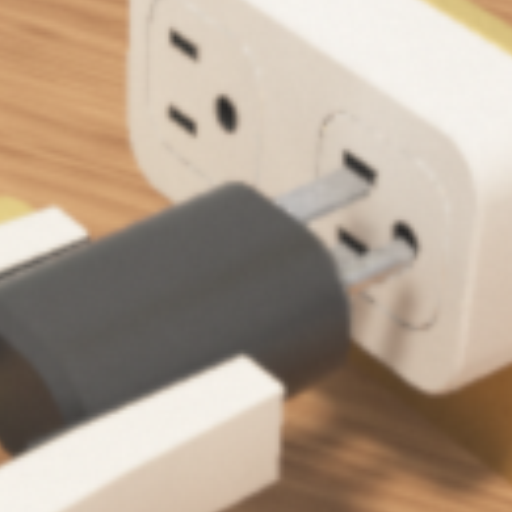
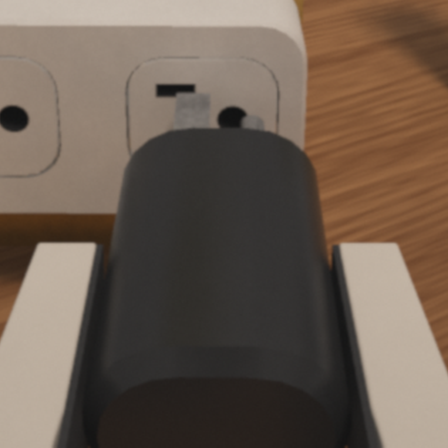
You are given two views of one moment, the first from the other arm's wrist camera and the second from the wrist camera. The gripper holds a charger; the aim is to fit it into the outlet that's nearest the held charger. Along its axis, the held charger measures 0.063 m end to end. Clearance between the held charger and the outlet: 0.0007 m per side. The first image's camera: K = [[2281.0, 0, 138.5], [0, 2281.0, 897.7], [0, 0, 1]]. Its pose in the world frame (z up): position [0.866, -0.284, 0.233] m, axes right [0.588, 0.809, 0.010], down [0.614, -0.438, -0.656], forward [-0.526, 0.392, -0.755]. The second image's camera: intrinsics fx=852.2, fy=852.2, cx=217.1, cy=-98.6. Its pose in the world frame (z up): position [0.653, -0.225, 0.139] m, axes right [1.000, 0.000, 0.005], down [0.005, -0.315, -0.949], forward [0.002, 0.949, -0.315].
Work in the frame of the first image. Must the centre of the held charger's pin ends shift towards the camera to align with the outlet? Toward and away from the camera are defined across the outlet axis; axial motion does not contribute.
no
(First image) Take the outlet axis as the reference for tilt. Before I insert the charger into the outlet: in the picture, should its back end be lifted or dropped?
Lifted
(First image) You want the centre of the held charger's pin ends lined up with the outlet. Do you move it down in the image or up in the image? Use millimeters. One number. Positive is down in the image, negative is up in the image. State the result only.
-1.6
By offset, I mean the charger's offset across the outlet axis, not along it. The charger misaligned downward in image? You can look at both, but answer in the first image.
Yes
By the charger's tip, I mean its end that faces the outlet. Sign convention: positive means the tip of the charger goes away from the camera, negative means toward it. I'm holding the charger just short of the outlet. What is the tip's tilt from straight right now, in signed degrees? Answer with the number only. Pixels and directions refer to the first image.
-2.4
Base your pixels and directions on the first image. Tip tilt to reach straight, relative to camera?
2.4° away from the camera.
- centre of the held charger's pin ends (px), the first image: (379, 234)
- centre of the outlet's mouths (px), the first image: (378, 222)
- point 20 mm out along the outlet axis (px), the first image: (270, 268)
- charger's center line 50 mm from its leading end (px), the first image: (94, 366)
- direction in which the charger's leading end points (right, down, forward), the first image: [0.82, -0.46, 0.35]
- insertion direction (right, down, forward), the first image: [0.81, -0.44, 0.39]
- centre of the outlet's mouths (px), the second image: (202, 119)
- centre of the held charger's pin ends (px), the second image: (221, 123)
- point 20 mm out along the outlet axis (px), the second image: (200, 184)
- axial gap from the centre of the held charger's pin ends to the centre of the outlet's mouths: 2.9 mm
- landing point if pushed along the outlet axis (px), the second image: (220, 115)
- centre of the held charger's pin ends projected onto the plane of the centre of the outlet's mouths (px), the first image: (395, 228)
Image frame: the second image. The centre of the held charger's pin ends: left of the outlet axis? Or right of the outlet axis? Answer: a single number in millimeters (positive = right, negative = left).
3.6
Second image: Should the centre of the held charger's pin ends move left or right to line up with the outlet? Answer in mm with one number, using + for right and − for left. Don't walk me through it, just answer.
-3.6
